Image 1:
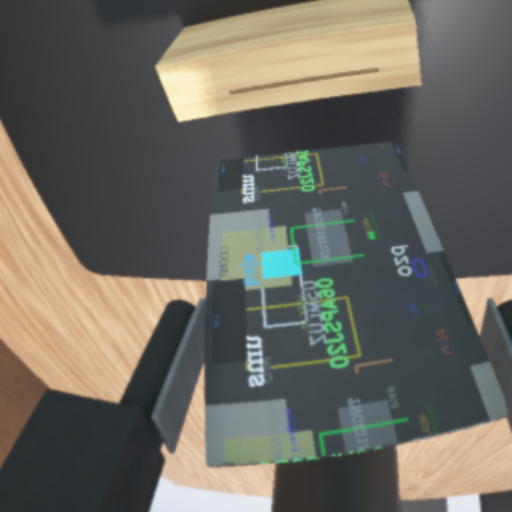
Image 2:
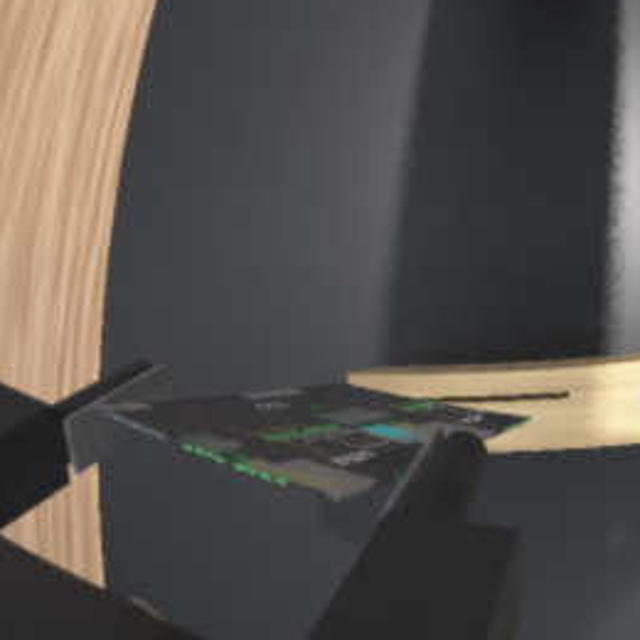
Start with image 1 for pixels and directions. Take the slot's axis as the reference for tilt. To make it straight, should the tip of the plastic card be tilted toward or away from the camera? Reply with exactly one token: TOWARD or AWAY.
TOWARD

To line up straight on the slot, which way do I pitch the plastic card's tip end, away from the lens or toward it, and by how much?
Toward the lens, 3.4°

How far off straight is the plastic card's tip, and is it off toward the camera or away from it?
3.4°, away from the camera

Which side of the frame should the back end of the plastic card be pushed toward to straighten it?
Left

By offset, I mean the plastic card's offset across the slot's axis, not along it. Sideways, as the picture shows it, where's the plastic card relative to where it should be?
Too far right

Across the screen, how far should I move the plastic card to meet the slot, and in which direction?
4.6 mm to the left

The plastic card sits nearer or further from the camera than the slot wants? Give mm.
Further, 2.0 mm.

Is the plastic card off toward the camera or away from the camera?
away from the camera

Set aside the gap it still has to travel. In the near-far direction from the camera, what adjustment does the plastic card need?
Move it nearer the camera.

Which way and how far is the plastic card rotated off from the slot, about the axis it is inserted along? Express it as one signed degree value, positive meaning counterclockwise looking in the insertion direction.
-9.3°
